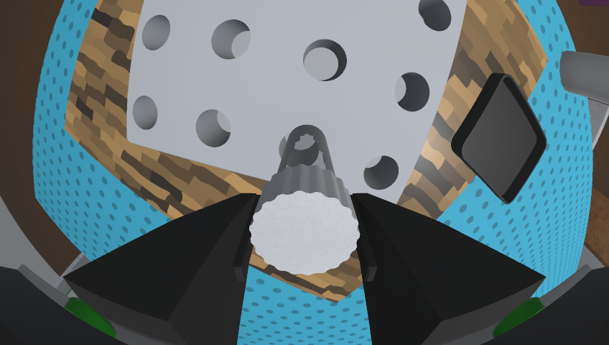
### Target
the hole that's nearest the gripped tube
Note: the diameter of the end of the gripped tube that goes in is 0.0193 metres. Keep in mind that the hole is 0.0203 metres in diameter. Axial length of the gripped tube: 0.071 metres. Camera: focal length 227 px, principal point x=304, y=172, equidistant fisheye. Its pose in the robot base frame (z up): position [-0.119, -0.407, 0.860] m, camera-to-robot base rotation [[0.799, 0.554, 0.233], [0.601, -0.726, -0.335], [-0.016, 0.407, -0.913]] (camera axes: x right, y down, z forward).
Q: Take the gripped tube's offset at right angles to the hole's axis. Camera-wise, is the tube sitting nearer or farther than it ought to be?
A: nearer
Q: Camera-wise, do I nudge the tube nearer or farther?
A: farther
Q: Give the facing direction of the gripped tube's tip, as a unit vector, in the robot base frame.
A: [0.00, 0.00, -1.00]
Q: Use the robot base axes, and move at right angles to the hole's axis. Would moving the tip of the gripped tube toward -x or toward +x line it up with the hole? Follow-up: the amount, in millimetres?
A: -x, 1 mm
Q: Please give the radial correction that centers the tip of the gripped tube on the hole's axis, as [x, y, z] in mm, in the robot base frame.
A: [-0.9, -5.5, 0.0]
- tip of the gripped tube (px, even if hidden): x=306, y=143
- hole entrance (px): x=298, y=150
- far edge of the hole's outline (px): x=297, y=168
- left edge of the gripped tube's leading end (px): x=289, y=141
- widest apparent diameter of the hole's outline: 40 px
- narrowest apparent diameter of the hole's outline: 38 px
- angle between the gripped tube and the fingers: 1 degree
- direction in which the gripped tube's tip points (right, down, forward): [0.02, -0.41, 0.91]
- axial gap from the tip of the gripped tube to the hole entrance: 0 mm
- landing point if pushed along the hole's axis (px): x=306, y=142
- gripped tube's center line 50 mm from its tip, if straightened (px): x=305, y=192
